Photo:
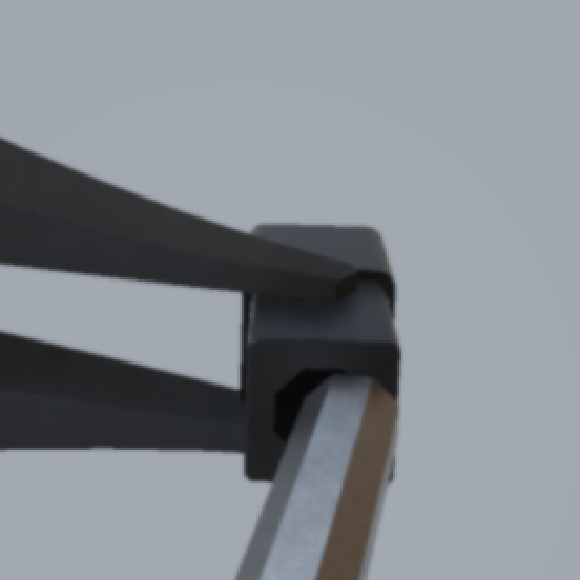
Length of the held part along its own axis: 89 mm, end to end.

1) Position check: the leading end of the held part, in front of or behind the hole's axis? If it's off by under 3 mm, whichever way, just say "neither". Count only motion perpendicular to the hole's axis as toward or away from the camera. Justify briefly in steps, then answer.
Tip at x=352, y=418, hole at x=321, y=414
Gap along the axis ≈ 1.0 mm
Pushed straight in, it lands at x=351, y=415
Its miss has a component of 3.9 px away from the viewer
Scale that way ≈ 8.05 px/mm
Offset = 3.9 / 8.05 = 0.5 mm
Answer: neither
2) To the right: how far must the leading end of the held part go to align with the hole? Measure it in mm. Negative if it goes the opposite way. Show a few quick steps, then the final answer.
Tip at x=352, y=418, hole at x=321, y=414
Gap along the axis ≈ 1.0 mm
Pushed straight in, it lands at x=351, y=415
Its miss has a component of 30.0 px to the right
Scale that way ≈ 8.49 px/mm
Offset = 30.0 / 8.49 = 3.5 mm
Answer: -3.5
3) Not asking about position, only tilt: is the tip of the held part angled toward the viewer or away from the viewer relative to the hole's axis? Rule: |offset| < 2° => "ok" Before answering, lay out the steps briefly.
Tip at x=352, y=418
30 mm back along its center line: x=318, y=528
If it were straight, that would be at x=363, y=512
The difference has a component of 13.2 px away from the viewer
At about 9.37 px/mm, that's 13.2 / 9.37 = 1.4 mm
Its rear end leans asin(1.4 / 30) = 3° that way, so its tip points toward the viewer
Answer: toward
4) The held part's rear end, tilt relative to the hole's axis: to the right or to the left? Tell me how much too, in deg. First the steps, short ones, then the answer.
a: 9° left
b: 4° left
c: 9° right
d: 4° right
Tip at x=352, y=418
30 mm back along its center line: x=318, y=528
If it were straight, that would be at x=363, y=512
The difference has a component of 46.6 px to the left
At about 10.09 px/mm, that's 46.6 / 10.09 = 4.6 mm
Its rear end leans asin(4.6 / 30) = 9° that way, so its tip points to the right
Answer: a
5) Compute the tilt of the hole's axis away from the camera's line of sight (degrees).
18°
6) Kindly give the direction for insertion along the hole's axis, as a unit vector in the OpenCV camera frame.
[0.03, -0.31, 0.95]
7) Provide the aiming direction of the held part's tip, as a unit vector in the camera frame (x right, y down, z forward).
[0.18, -0.37, 0.91]
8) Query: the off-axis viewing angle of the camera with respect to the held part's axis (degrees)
22°
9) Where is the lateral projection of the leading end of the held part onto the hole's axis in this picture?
x=321, y=417
